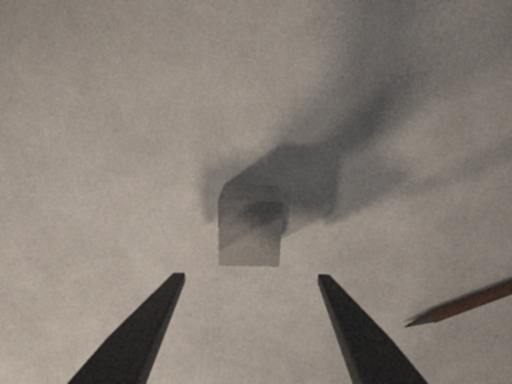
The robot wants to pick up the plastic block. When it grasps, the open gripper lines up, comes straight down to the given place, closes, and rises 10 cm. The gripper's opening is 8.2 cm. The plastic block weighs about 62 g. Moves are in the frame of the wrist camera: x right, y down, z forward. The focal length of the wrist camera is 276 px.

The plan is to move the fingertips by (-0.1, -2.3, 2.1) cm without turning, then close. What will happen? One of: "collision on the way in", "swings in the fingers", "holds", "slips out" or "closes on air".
holds

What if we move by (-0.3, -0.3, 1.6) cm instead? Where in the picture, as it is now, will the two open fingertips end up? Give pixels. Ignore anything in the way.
(187, 264) and (308, 266)

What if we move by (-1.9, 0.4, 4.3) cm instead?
(174, 265) and (280, 266)

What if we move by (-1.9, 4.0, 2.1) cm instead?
(165, 324) and (283, 325)

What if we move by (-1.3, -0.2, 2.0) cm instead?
(173, 264) and (291, 266)

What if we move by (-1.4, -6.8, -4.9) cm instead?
(125, 156) and (310, 159)

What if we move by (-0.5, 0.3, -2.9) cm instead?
(161, 300) and (320, 301)

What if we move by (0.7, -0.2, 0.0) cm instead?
(196, 274) and (329, 275)

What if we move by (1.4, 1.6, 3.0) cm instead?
(215, 285) and (328, 286)
